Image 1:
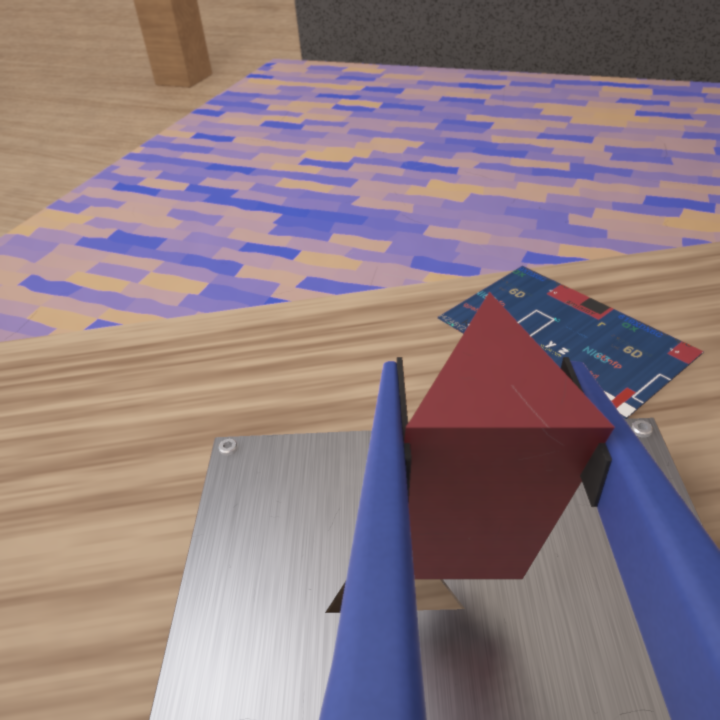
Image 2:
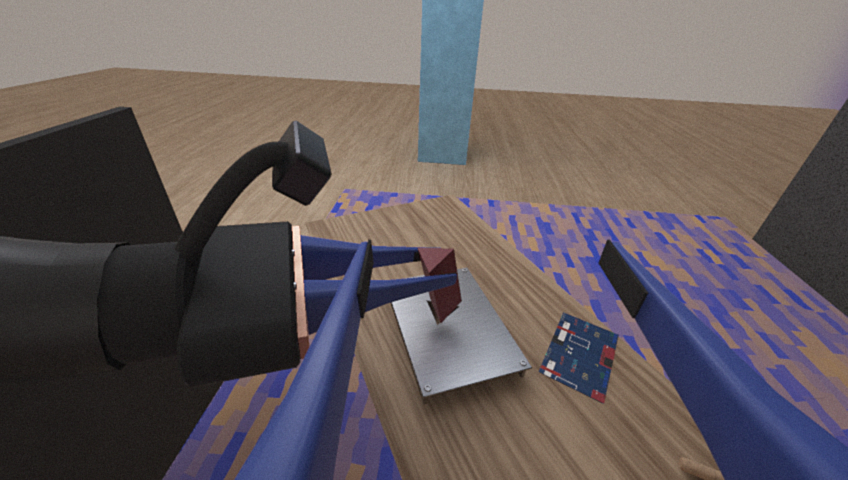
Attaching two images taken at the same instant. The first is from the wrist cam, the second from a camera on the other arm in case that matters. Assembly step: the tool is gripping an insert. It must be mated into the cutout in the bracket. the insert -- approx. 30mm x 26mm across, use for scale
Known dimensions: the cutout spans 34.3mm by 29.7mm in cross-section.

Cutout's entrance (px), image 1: (393, 574)
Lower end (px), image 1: (452, 542)
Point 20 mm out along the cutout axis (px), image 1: (389, 527)
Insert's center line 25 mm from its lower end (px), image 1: (466, 496)
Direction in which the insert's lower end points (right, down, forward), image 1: [0.00, 0.59, 0.81]
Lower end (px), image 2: (444, 307)
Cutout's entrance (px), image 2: (441, 310)
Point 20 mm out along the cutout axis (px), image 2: (442, 294)
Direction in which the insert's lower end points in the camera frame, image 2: [0.16, 0.73, 0.67]
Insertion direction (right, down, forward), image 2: [-0.04, 0.83, 0.56]
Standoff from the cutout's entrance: 18.3 mm
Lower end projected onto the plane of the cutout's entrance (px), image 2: (442, 321)
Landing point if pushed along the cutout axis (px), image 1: (451, 585)

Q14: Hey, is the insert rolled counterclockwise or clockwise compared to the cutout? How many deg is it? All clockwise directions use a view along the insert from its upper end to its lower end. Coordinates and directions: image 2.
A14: 0°

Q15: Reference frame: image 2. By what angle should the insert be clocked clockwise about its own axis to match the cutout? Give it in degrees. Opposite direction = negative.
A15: 0

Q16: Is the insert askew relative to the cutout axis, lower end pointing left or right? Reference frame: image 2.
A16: Right

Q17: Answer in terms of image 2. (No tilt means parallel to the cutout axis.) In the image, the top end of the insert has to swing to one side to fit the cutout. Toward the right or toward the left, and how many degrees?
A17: Toward the right, 11°

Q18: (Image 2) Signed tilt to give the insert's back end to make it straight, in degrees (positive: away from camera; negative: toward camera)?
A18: +9°

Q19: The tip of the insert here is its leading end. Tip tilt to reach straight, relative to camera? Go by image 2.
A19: 9° toward the camera.

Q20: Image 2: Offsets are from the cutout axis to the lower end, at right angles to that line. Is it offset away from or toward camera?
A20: Toward

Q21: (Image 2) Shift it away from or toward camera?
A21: Away

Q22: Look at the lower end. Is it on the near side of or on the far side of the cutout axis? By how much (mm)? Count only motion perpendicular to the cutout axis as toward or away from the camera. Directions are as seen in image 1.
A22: 2.8 mm to the near side

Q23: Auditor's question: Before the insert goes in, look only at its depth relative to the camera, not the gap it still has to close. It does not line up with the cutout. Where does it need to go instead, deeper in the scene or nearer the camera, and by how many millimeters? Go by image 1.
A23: Deeper in the scene, 2.8 mm
